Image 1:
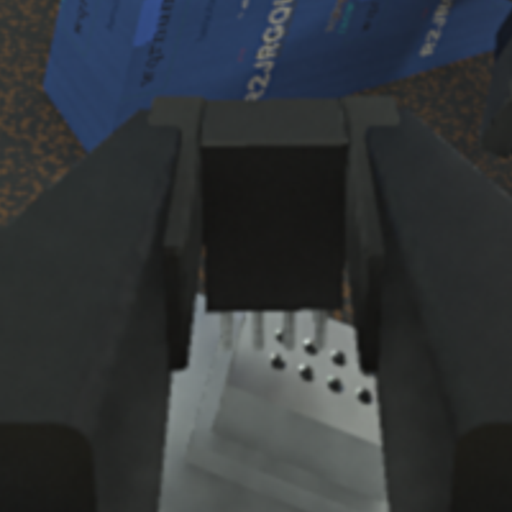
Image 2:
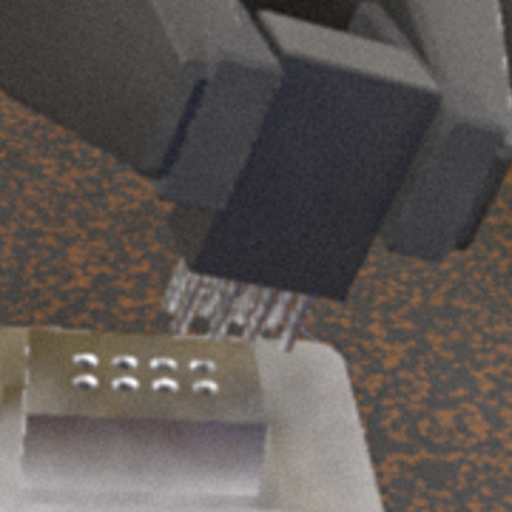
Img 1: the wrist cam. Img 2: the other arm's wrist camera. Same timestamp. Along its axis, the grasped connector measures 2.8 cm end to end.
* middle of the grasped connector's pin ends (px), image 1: [273, 332]
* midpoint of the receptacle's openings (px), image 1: [323, 365]
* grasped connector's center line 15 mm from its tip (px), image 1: [273, 222]
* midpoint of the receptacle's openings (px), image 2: [145, 374]
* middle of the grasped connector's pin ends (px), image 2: [226, 327]
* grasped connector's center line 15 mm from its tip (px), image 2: [291, 184]
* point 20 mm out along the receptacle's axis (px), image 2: [166, 170]
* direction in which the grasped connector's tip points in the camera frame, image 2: [-0.39, 0.84, 0.38]
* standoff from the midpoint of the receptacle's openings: 4.1 mm
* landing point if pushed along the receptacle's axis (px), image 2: [221, 366]
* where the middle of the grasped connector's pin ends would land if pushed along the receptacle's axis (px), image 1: [264, 358]
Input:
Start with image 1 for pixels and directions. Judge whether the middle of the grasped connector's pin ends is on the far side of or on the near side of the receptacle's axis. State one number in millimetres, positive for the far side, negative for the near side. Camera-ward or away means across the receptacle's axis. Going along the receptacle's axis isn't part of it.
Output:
-2.9
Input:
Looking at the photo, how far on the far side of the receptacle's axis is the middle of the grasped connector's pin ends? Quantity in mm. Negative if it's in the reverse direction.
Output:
-2.9
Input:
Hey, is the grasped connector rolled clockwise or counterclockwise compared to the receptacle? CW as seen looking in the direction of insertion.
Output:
counterclockwise
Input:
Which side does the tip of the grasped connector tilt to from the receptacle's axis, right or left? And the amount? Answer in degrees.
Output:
right, 15°
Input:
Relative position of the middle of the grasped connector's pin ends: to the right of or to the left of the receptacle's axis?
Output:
left
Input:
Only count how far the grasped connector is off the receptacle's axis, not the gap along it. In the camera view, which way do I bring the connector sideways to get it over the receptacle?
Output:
To the right
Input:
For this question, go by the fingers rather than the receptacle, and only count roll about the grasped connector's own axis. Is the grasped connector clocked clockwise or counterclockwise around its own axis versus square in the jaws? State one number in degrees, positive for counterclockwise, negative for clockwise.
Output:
1
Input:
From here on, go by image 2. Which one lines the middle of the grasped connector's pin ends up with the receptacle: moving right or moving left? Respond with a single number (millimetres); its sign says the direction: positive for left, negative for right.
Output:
6.6
